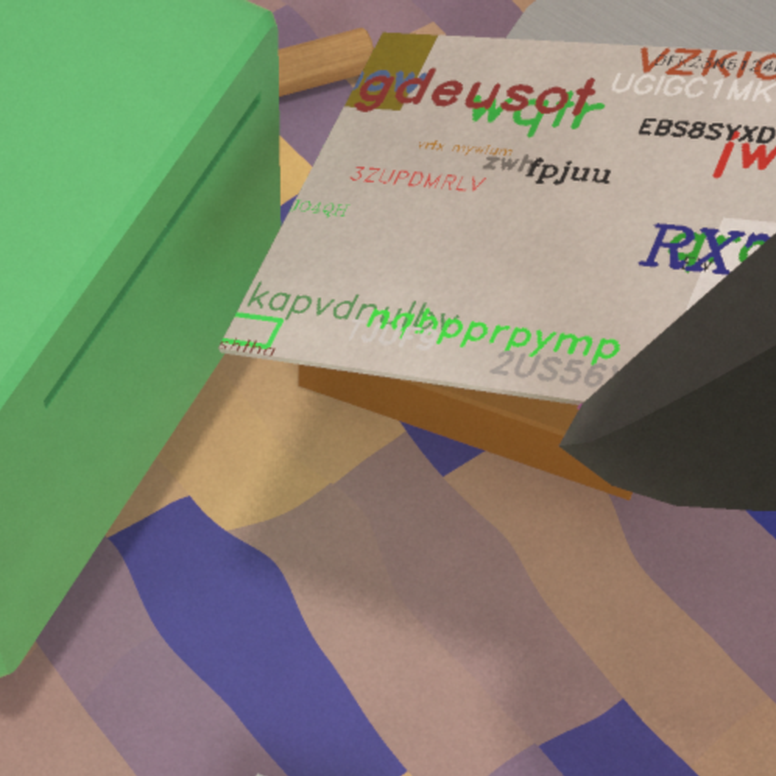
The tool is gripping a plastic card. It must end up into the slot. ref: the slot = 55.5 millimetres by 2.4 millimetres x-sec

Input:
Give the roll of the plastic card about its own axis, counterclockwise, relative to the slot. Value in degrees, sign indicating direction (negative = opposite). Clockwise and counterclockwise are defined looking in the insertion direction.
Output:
1.4
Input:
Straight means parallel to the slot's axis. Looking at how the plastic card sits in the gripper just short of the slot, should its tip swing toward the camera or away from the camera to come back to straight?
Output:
Its tip should swing 16.2° toward the camera.
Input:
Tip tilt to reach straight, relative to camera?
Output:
16.2° toward the camera.
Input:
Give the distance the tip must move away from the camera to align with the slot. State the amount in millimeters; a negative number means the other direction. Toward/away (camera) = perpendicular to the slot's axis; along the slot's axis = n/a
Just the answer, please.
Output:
-2.7
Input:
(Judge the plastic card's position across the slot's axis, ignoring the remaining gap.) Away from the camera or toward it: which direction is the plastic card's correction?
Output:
Toward the camera.
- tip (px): (303, 185)
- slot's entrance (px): (157, 244)
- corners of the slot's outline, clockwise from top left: (260, 89), (261, 101), (45, 410), (43, 400)
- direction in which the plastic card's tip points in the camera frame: [-0.86, -0.18, 0.47]
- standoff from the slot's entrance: 14.2 mm
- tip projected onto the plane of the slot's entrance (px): (208, 142)
